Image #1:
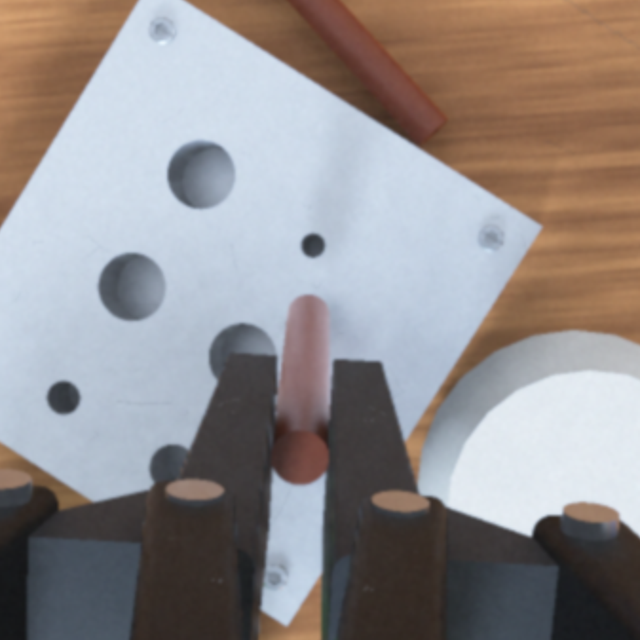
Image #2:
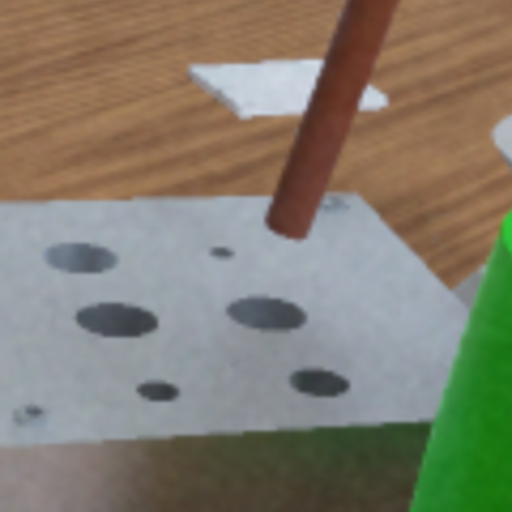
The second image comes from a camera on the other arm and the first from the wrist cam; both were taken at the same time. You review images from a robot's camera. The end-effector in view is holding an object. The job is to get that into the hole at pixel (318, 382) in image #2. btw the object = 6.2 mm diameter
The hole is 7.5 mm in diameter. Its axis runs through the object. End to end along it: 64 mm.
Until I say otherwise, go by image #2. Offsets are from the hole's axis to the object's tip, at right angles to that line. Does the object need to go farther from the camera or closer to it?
Closer to the camera, by 30.9 mm.
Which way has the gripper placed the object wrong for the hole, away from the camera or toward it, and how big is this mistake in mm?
Away from the camera, 30.9 mm.
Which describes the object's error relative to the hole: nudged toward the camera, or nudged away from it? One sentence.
It's nudged away from the camera.
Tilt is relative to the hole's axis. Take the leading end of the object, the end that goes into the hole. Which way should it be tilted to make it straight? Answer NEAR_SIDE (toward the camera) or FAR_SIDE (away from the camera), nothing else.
NEAR_SIDE
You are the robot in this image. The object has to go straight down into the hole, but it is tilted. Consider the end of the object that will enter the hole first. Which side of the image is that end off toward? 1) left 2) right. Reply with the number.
1
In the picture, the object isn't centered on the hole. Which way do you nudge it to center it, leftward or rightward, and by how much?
Rightward, 6.6 mm
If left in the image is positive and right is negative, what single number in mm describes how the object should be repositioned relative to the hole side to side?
-6.6 mm
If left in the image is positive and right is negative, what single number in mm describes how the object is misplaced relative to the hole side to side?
+6.6 mm
